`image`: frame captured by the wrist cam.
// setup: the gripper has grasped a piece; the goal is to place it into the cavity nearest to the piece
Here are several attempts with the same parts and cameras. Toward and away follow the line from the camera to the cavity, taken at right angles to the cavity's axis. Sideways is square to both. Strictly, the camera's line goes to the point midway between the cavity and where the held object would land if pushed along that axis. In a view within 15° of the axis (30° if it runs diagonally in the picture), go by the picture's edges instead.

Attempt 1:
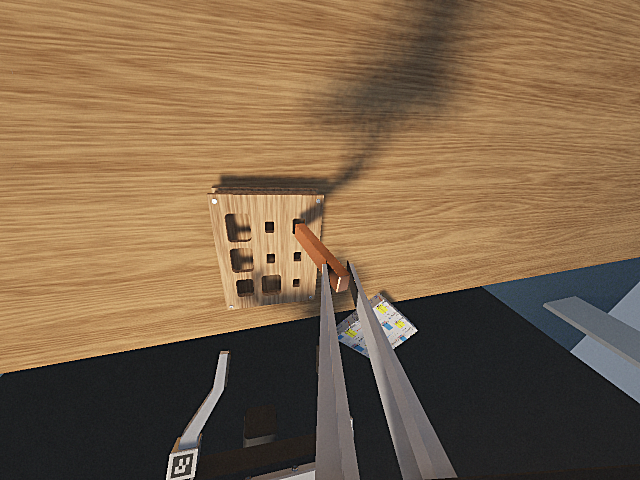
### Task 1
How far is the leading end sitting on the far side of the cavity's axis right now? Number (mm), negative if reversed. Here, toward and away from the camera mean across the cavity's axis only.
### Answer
-1.8

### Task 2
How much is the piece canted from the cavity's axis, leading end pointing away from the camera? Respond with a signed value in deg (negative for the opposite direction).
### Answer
-6.9

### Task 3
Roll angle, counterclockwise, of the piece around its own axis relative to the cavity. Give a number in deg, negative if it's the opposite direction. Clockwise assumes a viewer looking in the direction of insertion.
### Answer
-1.7

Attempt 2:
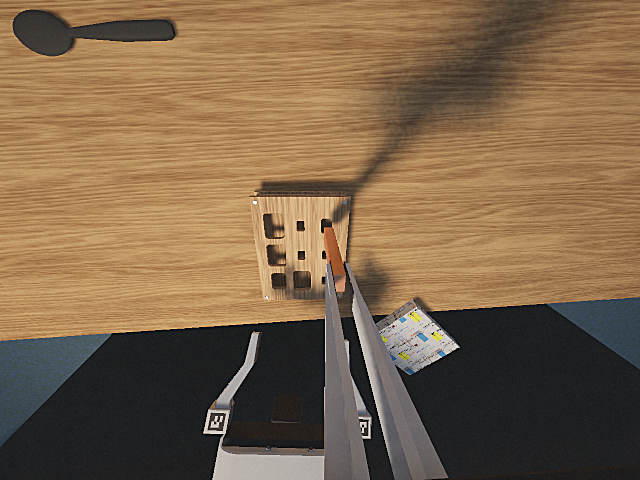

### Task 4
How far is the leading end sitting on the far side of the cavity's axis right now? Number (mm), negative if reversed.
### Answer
0.0

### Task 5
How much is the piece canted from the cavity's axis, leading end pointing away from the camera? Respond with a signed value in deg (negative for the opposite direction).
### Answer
0.0

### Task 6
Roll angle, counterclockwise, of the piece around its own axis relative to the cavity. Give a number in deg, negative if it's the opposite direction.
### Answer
0.0

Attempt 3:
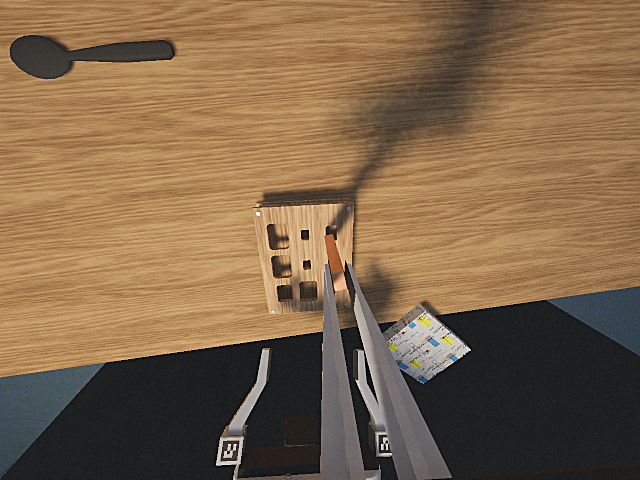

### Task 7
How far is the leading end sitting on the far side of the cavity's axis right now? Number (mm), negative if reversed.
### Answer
0.9

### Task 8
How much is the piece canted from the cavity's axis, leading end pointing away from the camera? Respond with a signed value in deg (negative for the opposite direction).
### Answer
4.6

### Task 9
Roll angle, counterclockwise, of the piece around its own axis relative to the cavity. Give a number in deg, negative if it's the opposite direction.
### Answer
11.0

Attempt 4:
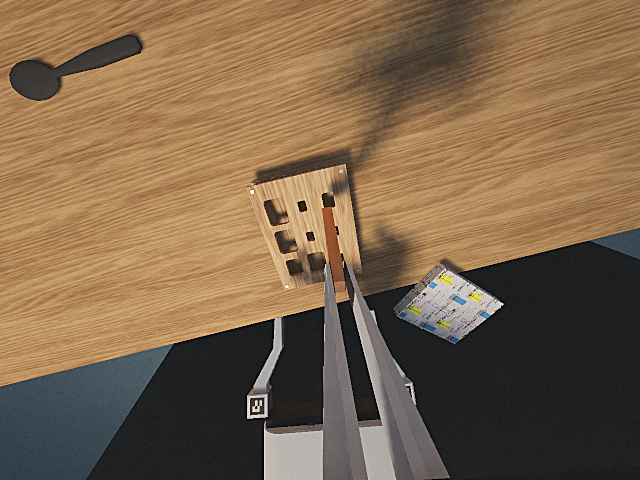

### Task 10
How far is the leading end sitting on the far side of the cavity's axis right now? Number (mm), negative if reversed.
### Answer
2.6

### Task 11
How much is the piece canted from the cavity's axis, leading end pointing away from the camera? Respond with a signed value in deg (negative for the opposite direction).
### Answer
-20.3

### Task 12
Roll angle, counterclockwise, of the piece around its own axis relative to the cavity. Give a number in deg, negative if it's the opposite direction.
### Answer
-5.0

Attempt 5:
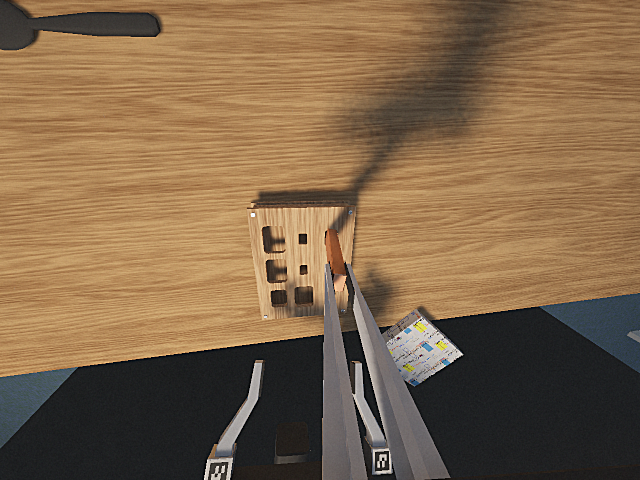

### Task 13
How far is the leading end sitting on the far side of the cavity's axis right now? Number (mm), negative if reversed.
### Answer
-3.2

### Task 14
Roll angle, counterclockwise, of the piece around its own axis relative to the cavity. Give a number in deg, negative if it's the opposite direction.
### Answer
-8.6

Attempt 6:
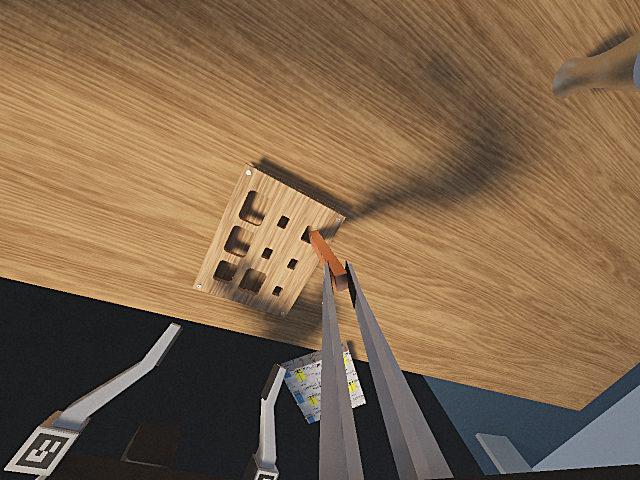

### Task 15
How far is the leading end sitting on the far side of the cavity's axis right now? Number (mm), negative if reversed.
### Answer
3.3

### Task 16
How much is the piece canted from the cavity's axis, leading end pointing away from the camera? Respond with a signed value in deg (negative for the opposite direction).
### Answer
-3.5

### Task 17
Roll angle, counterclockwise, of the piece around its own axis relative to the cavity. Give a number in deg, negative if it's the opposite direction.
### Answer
39.7
